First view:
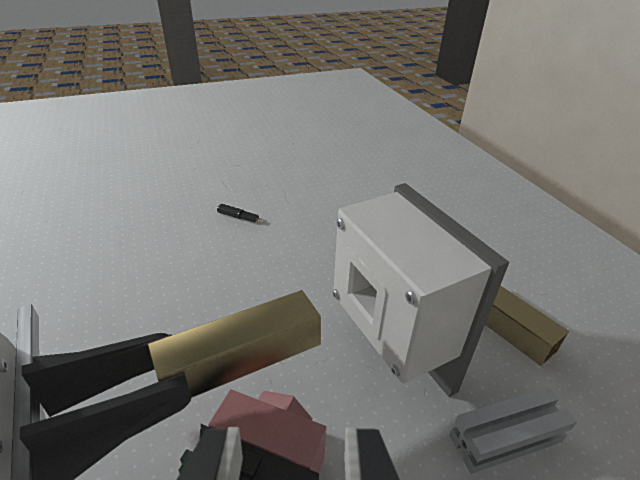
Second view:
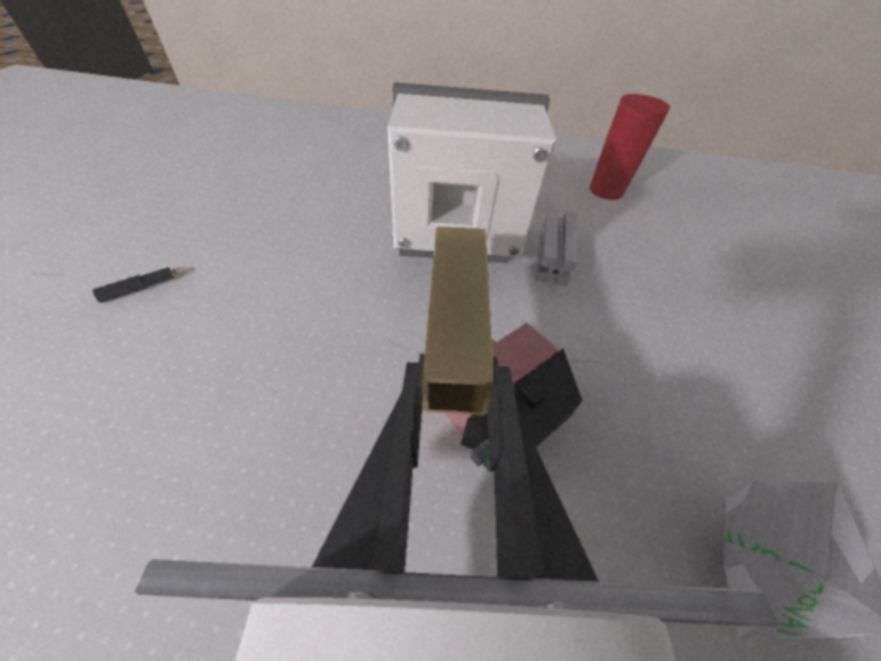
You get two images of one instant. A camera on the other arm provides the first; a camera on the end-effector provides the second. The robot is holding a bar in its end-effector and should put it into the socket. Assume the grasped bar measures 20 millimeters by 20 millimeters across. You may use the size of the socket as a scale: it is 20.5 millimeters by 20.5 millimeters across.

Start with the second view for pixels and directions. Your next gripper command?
Shift the bar 3.0 mm to the left. Then push it straight in.
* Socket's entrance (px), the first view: (361, 292)
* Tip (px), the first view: (311, 317)
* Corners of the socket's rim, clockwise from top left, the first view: (351, 265), (374, 291), (370, 320), (349, 294)
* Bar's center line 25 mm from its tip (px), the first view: (261, 336)
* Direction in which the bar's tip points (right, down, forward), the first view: [0.88, -0.27, 0.38]
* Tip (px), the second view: (459, 247)
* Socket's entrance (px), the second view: (453, 207)
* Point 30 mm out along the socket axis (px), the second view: (452, 248)
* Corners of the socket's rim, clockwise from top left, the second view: (432, 185), (478, 188), (472, 227), (431, 224)
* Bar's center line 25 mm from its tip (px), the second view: (458, 290)
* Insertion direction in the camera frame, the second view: [0.04, -0.78, 0.63]
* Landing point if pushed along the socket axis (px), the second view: (460, 207)
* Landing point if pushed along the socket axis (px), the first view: (364, 296)
